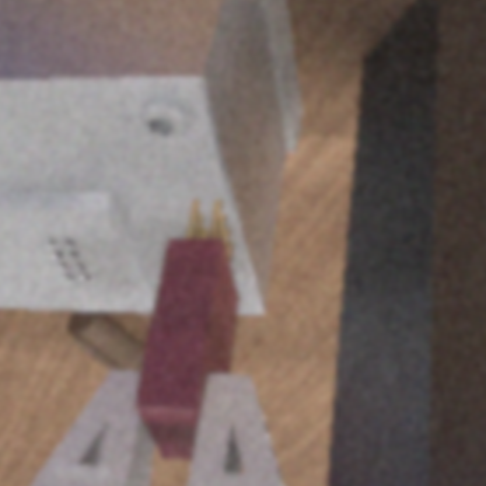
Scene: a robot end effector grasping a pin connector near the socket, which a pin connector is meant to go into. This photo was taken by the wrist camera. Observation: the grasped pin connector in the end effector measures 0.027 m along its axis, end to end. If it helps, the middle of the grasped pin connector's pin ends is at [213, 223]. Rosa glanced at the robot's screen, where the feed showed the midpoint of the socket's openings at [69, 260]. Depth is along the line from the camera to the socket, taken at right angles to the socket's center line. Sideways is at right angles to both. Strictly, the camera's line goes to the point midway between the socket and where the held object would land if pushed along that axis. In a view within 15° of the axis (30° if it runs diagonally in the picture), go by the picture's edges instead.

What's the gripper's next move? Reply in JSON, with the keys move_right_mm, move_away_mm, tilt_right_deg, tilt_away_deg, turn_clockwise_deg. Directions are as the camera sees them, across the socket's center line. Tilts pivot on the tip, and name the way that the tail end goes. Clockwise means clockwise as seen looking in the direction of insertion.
{"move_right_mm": -16.2, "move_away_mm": 23.7, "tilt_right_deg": 0, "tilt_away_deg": 0, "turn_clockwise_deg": 0}

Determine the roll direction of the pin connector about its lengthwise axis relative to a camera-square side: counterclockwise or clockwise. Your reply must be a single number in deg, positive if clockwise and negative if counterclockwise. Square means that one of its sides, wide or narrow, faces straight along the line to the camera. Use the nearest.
-17
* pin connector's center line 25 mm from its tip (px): [179, 420]
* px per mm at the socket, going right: 7.4
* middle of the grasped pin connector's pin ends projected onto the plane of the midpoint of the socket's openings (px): [221, 182]
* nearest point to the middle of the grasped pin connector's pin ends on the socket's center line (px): [59, 298]
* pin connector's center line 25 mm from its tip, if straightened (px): [179, 420]
